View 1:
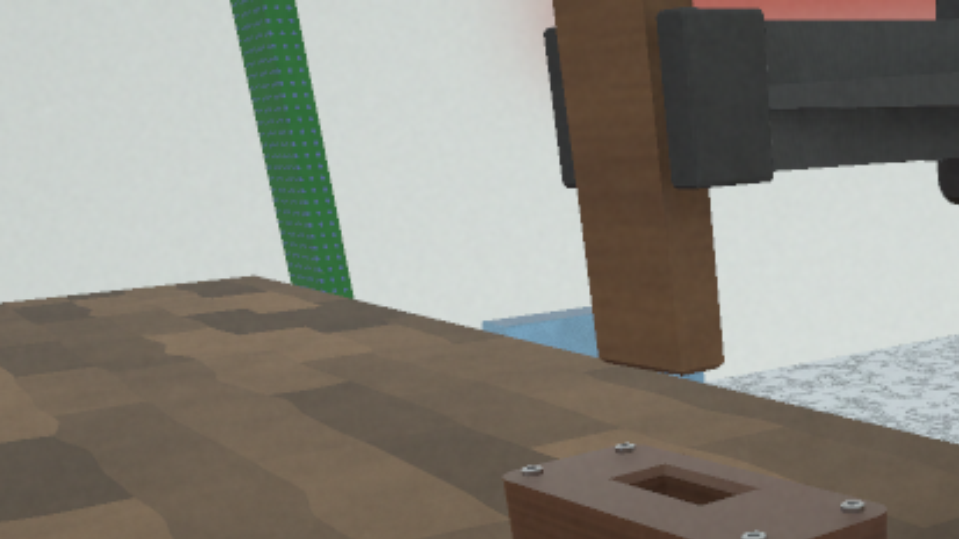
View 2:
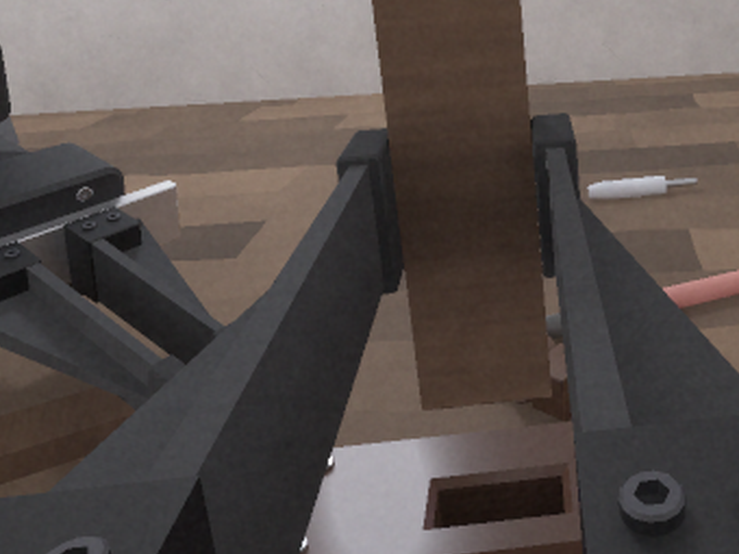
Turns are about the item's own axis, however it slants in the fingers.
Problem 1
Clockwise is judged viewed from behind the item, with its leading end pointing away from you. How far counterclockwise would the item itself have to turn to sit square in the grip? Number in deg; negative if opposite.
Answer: 0
